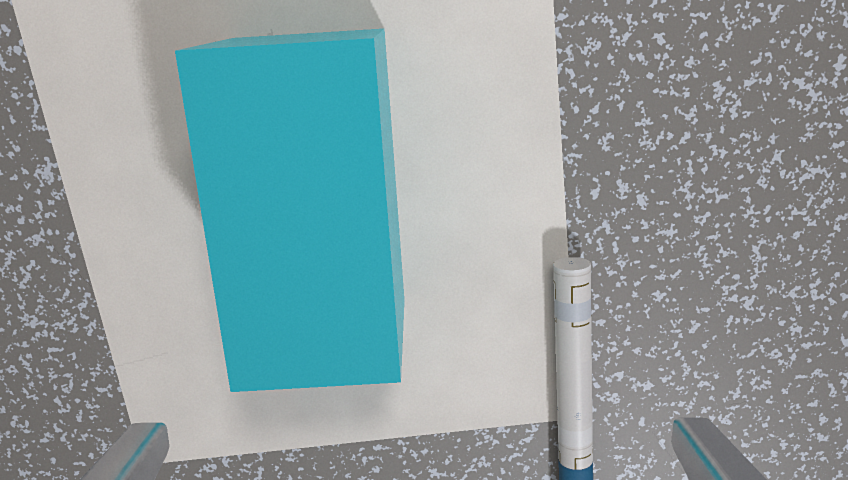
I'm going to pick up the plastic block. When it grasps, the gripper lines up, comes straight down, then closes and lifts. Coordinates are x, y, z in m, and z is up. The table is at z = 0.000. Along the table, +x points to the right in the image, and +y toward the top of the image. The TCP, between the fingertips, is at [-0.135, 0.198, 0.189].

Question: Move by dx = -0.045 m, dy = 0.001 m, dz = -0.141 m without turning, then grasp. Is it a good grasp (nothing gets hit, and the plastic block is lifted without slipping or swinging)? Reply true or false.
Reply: true
